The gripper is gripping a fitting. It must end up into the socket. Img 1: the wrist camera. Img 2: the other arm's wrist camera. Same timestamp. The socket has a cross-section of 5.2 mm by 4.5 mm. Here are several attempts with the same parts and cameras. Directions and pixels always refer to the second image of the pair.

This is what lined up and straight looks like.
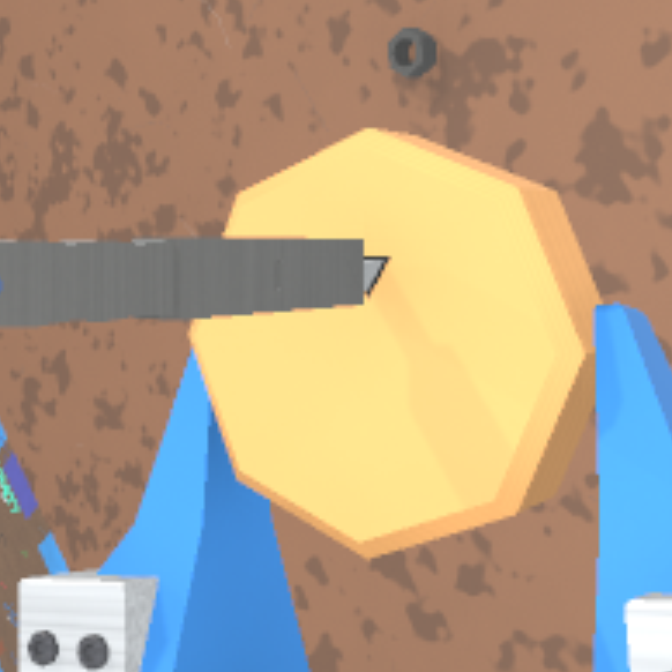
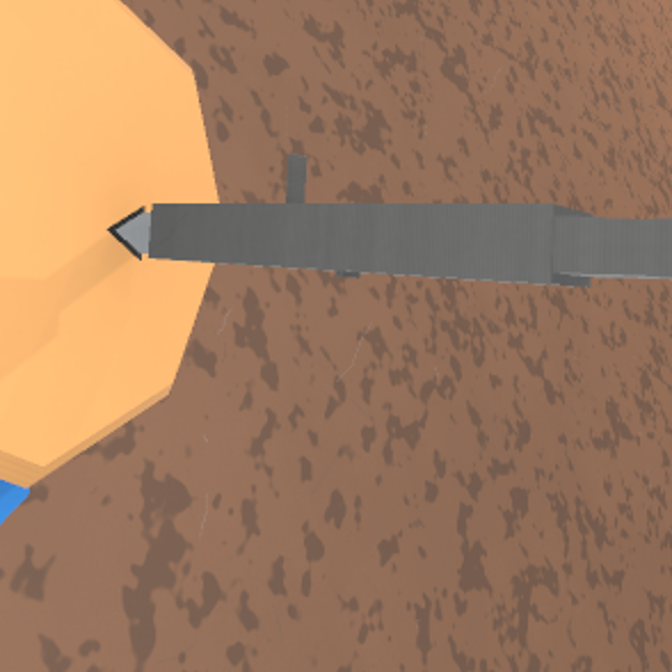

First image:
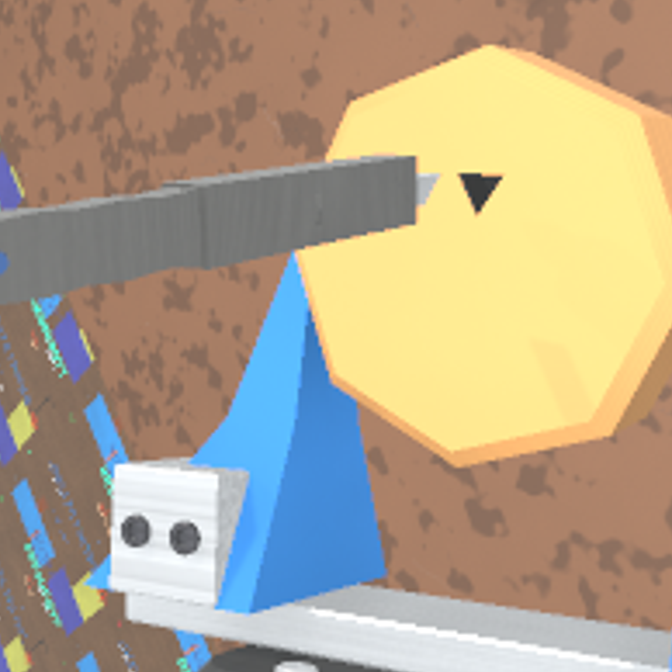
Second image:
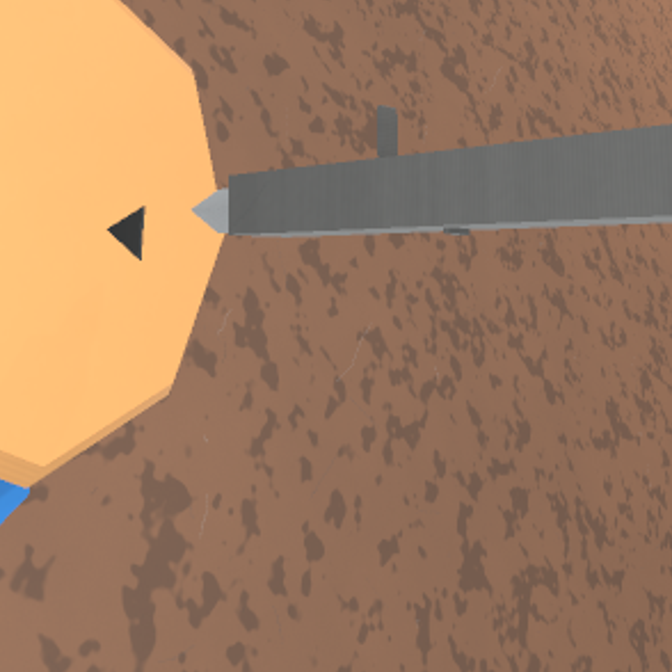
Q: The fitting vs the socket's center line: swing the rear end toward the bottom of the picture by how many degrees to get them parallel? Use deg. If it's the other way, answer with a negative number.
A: 3
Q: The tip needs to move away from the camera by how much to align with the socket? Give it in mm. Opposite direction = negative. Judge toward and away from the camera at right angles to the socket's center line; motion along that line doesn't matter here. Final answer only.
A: -0.6
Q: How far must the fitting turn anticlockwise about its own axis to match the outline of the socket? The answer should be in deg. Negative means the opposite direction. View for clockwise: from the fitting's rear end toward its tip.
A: -3
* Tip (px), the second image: (208, 210)
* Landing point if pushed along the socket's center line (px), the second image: (136, 210)
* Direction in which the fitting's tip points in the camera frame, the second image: [-0.67, 0.08, 0.74]

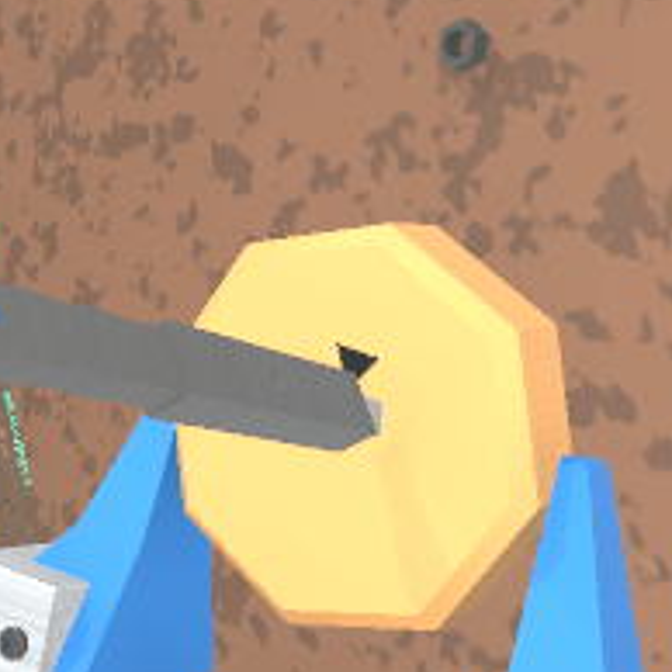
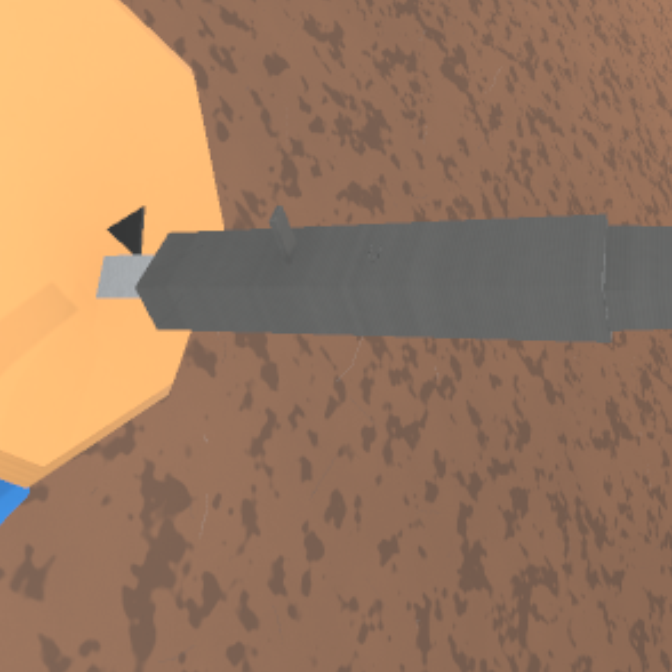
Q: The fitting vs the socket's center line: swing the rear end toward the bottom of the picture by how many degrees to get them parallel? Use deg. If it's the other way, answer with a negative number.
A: 4
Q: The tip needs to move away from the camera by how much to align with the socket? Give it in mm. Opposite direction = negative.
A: 4.9
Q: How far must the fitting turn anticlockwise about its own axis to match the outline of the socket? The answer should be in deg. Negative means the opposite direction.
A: -44
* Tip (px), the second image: (106, 280)
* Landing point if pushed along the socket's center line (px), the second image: (91, 279)
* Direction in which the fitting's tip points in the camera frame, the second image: [-0.85, 0.07, 0.52]

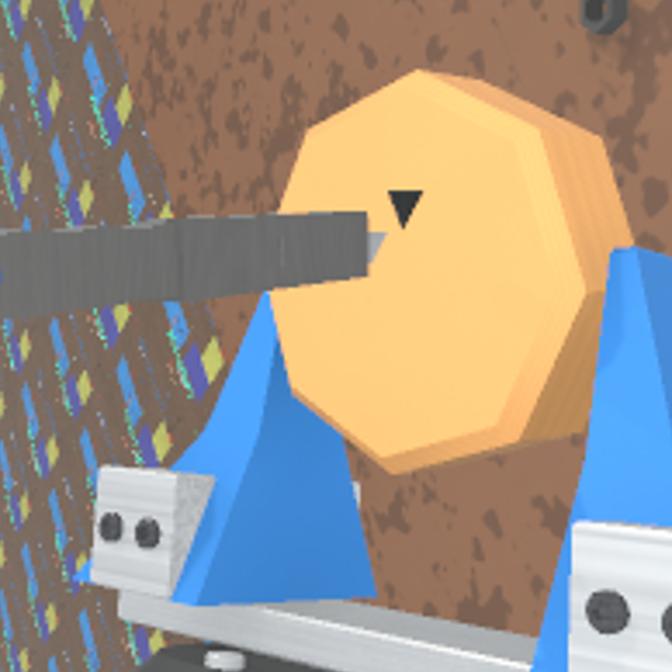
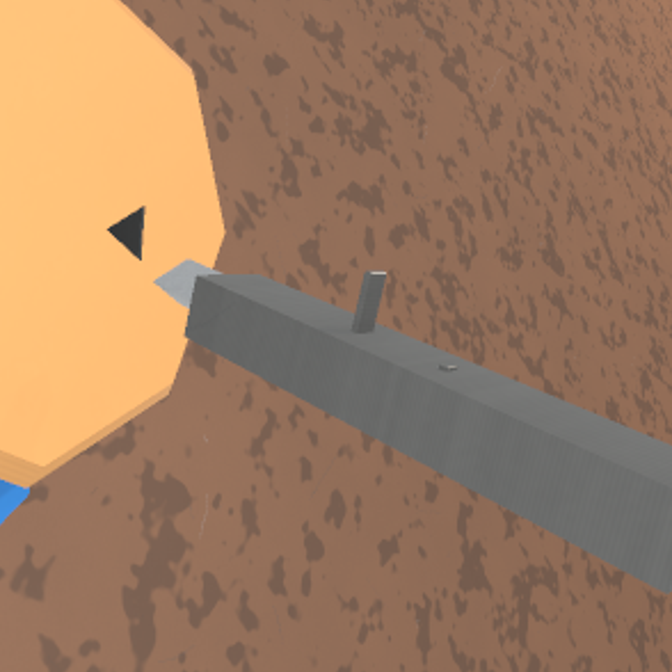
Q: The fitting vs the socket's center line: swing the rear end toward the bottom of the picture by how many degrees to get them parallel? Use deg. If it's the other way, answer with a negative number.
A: -14
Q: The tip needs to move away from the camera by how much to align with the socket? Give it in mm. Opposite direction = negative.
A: 4.7
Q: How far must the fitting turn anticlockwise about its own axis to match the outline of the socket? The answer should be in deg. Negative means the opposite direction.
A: -4
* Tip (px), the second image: (172, 280)
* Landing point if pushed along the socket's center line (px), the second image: (93, 273)
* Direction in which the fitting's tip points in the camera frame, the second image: [-0.66, -0.22, 0.72]
